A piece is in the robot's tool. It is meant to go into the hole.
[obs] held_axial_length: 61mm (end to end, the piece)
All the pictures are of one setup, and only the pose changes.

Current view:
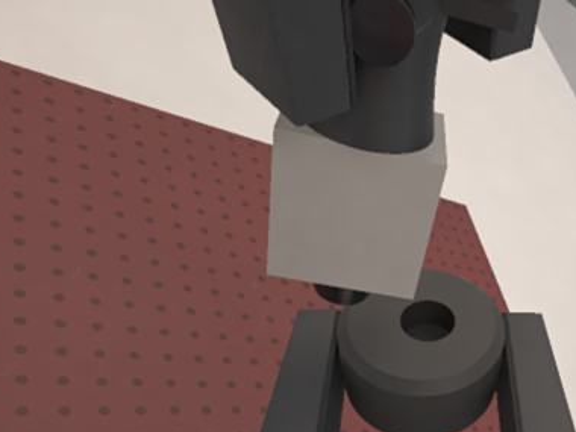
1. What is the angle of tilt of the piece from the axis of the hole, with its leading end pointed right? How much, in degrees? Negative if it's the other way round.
-12
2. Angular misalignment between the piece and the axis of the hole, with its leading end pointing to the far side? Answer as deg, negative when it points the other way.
-7
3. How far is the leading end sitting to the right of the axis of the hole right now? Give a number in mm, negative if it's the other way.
-14.0
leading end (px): (341, 288)

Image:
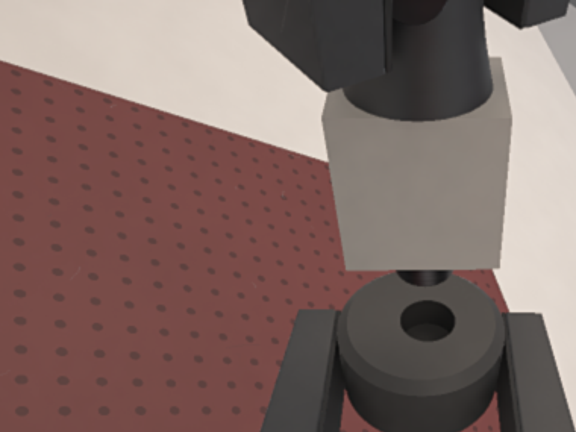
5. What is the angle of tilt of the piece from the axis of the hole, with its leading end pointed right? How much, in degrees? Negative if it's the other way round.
2
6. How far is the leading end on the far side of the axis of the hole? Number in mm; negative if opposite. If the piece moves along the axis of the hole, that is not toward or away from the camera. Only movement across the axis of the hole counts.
-2.0
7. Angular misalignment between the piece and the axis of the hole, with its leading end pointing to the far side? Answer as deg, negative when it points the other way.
-3
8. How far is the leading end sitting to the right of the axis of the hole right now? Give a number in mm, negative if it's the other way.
-0.6
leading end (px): (424, 267)

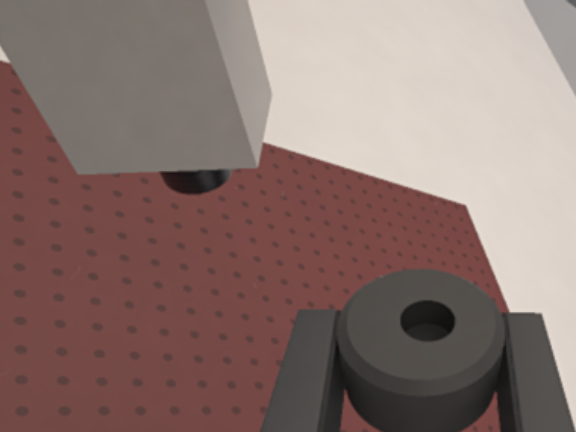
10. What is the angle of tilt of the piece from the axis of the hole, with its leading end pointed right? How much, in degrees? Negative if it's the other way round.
3
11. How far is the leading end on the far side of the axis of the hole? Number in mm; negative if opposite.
7.5
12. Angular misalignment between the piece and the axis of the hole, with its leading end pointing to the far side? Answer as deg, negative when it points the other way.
1
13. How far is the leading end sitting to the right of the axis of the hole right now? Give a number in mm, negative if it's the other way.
-30.4
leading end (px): (199, 174)

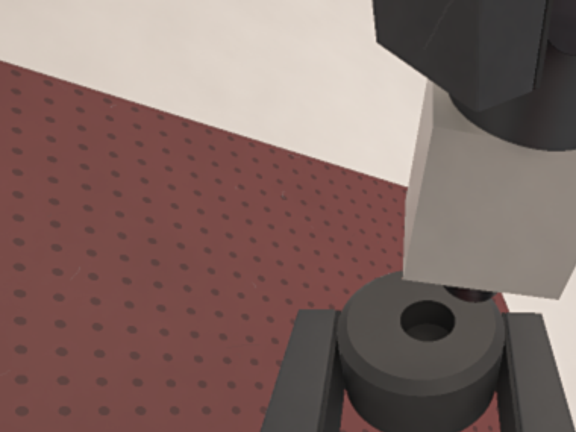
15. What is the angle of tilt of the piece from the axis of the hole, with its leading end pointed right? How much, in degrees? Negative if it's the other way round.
-9
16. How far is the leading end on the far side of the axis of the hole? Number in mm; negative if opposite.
-6.4
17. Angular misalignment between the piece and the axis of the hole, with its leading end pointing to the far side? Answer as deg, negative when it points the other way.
0
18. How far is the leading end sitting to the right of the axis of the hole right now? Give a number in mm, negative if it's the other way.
6.2
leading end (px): (469, 280)

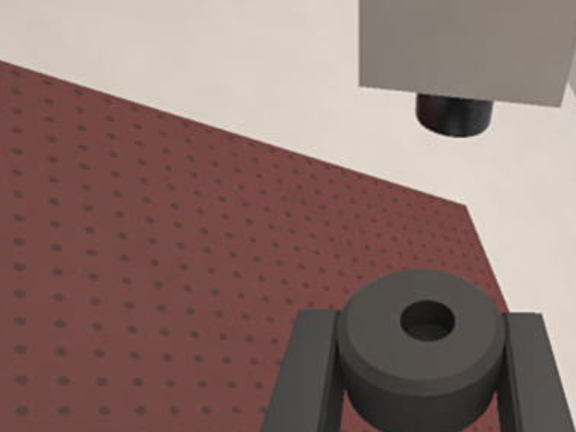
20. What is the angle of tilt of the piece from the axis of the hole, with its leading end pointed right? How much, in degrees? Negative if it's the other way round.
-4
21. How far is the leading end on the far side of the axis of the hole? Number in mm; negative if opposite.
-2.9
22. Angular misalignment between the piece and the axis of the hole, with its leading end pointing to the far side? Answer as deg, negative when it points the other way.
-4
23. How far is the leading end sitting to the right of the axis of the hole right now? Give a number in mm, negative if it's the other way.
2.5
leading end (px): (452, 119)

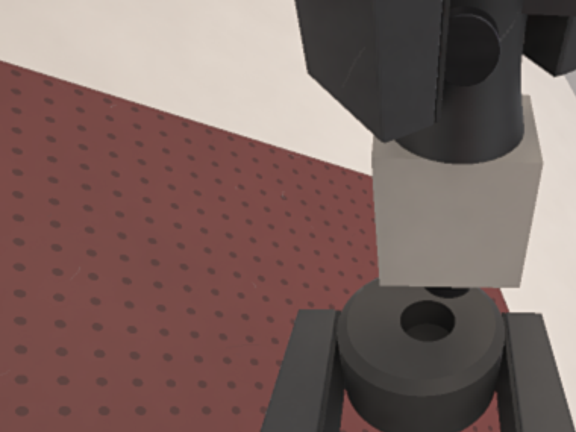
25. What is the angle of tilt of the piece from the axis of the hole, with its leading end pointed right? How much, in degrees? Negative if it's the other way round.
0
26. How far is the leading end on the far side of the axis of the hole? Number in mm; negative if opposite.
2.0
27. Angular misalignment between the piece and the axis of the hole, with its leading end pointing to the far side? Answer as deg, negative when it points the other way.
0
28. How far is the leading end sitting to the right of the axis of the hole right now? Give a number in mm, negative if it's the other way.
3.1
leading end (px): (447, 279)

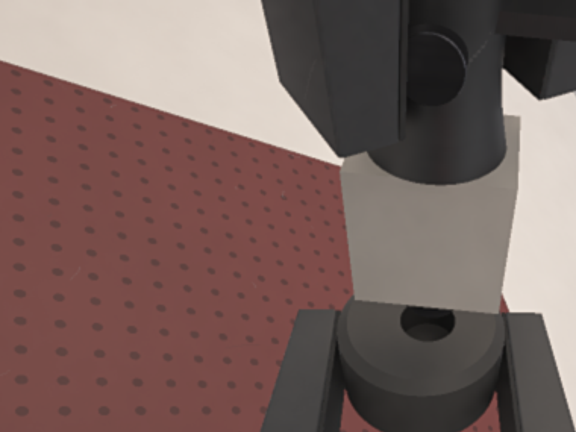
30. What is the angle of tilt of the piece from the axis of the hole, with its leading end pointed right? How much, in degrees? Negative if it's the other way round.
0
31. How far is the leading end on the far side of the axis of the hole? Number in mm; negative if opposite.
-2.2
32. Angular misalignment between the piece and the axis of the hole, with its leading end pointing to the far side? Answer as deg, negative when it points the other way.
0
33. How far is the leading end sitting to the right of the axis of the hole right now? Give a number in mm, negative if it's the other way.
0.6
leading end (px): (431, 297)

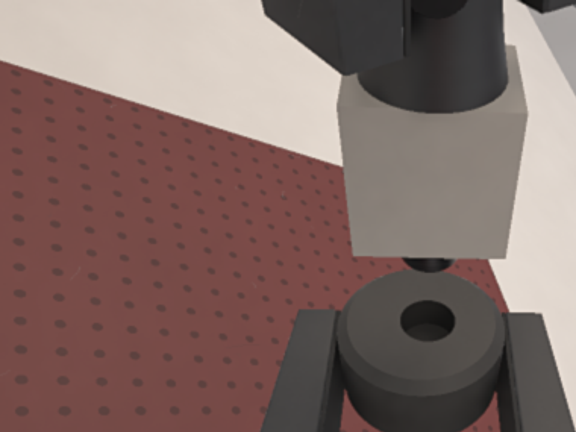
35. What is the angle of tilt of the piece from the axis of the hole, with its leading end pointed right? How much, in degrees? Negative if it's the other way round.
0
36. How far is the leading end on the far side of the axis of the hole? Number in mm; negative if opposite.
0.0
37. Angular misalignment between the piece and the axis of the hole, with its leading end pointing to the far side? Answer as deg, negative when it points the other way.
0
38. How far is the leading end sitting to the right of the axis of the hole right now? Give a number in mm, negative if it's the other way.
0.0
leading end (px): (429, 253)
